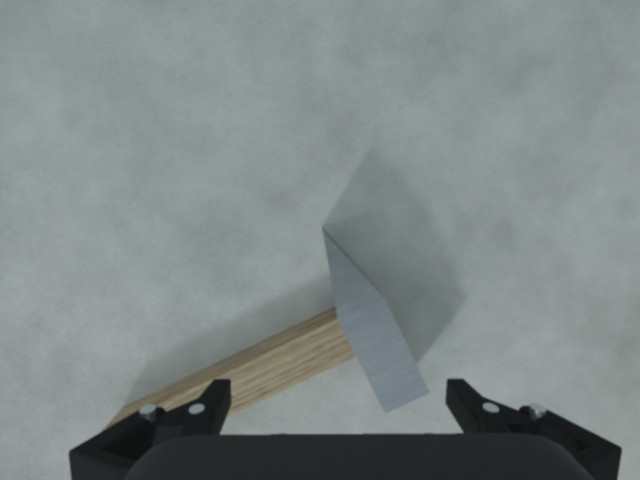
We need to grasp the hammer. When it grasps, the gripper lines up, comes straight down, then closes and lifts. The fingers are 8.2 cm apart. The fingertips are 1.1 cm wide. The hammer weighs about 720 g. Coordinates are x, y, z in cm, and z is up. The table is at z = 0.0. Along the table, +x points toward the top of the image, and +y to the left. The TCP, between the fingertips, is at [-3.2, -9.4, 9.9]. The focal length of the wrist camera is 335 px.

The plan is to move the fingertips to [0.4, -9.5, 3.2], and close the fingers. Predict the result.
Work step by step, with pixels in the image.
Open fingertips: [260, 262] and [406, 262]
Their height above the table: 3.2 cm
Way in: clear.
Between the pads: nothing. They close 0.2 cm short of it.
Answer: The fingers miss it, and close on air.
